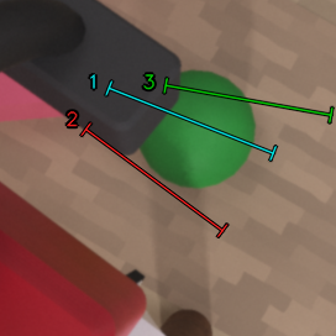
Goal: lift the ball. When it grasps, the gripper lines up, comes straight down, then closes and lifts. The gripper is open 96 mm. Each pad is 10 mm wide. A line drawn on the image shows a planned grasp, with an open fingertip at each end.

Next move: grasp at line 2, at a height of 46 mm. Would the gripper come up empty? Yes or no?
Yes
